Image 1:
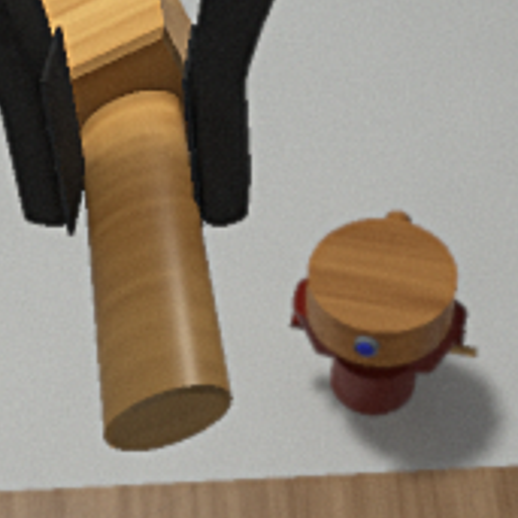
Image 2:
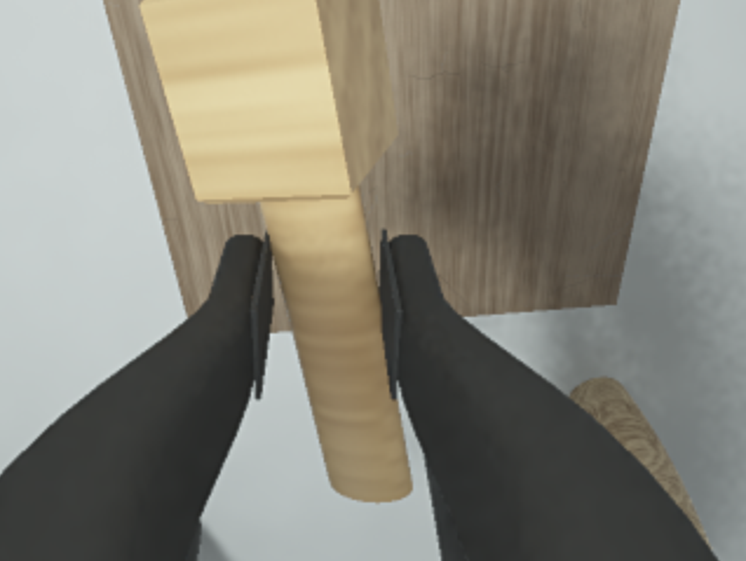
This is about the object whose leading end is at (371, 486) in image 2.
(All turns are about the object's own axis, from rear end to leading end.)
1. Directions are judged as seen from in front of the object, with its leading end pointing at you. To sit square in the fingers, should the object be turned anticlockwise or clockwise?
Clockwise
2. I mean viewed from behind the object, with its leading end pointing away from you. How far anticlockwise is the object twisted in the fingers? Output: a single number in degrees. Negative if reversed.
-21
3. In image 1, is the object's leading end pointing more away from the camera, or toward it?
Toward
